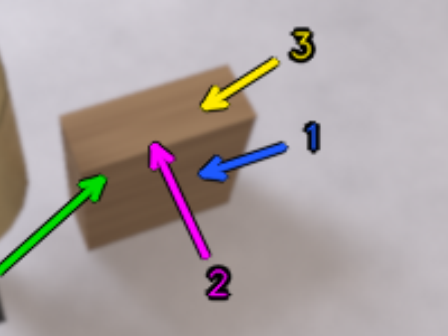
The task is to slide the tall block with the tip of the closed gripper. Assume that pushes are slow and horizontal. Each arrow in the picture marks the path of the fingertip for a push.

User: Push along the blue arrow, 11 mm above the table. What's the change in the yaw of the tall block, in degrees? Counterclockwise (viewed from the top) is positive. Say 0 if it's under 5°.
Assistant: 0
